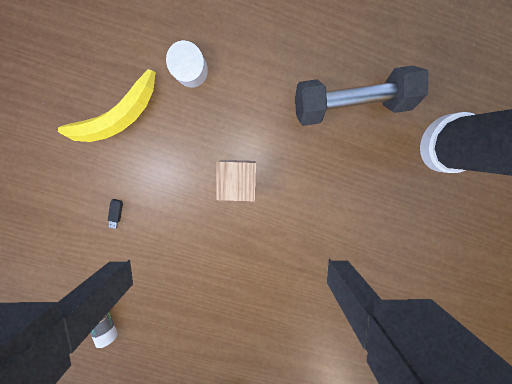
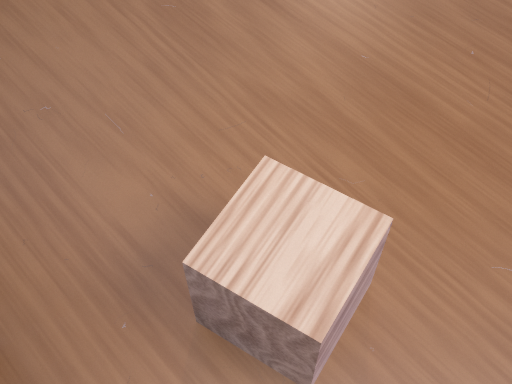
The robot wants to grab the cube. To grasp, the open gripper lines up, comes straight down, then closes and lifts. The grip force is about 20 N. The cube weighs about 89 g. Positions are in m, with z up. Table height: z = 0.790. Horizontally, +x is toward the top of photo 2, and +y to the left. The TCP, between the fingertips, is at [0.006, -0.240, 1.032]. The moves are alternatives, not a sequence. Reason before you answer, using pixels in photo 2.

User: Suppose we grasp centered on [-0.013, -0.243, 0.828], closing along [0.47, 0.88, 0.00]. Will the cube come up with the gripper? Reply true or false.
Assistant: Open fingertips: [178, 211] and [409, 320]
Their height above the table: 0.038 m
Way in: clear.
The fingers overlap it by 0.015 m from their tips.
Width at the pads: 0.053 m
Once gripped, the pads press on it head-on.
Weight: about 89 g
Center of mass: [287, 274], 0.001 m horizontally from the middle of where it's gripped
The pads can hold that.
Answer: true

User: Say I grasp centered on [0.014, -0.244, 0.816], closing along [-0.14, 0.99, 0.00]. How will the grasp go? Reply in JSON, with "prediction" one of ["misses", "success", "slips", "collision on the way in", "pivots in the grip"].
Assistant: Open fingertips: [172, 232] and [400, 203]
Their height above the table: 0.026 m
Way in: clear.
The fingers overlap it by 0.026 m from their tips.
They meet a corner or a slope.
That's too steep for friction to hold.
Answer: {"prediction": "slips"}

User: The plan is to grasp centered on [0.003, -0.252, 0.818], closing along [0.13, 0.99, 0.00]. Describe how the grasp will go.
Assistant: Open fingertips: [190, 225] and [428, 252]
Their height above the table: 0.028 m
Way in: clear.
The fingers overlap it by 0.025 m from their tips.
Width at the pads: 0.059 m
Once gripped, the pads press on it about 10° from head-on.
Weight: about 89 g
Center of mass: [287, 274], 0.017 m horizontally from the middle of where it's gripped
The pads can hold that.
Answer: It's held firmly, and lifts cleanly.

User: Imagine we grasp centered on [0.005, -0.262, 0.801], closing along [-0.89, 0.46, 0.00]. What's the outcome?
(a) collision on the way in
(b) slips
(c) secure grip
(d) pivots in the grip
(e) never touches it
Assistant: Open fingertips: [281, 351] and [372, 173]
Their height above the table: 0.011 m
Way in: a finger hits the cube at [266, 299].
Answer: a

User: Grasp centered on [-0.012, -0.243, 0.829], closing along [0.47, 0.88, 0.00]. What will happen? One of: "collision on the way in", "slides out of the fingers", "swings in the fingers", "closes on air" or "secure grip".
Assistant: Open fingertips: [178, 209] and [410, 318]
Their height above the table: 0.039 m
Way in: clear.
The fingers overlap it by 0.014 m from their tips.
Width at the pads: 0.053 m
Once gripped, the pads press on it head-on.
Weight: about 89 g
Center of mass: [287, 274], 0.001 m horizontally from the middle of where it's gripped
The pads can hold that.
Answer: secure grip

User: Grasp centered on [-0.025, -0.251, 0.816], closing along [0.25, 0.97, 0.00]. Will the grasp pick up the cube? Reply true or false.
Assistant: Open fingertips: [187, 281] and [437, 339]
Their height above the table: 0.026 m
Way in: clear.
The fingers overlap it by 0.027 m from their tips.
Width at the pads: 0.054 m
Once gripped, the pads press on it about 10° from head-on.
Weight: about 89 g
Center of mass: [287, 274], 0.014 m horizontally from the middle of where it's gripped
The pads can hold that.
Answer: true

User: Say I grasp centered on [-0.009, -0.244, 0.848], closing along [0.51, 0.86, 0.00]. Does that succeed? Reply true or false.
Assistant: Open fingertips: [177, 168] and [421, 288]
Their height above the table: 0.058 m
Way in: clear.
Between the pads: nothing. They close 0.006 m short of it.
Answer: false
